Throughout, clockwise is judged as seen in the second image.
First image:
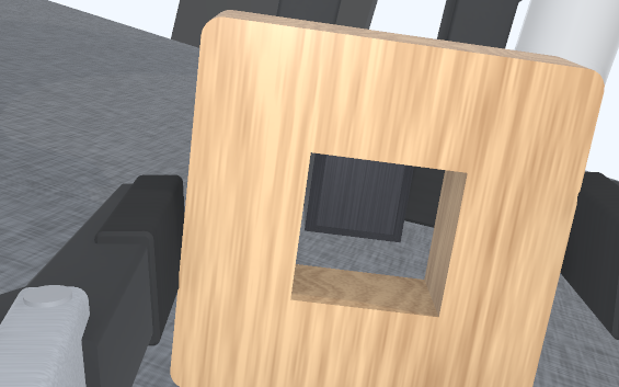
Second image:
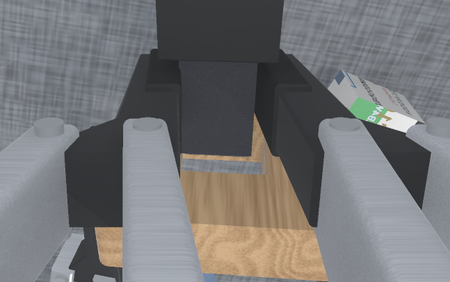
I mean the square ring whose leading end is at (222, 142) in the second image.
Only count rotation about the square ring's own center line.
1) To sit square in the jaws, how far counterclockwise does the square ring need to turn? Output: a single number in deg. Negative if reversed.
-8
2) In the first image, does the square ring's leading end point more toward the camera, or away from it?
Away
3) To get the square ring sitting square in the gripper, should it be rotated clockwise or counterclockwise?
Clockwise
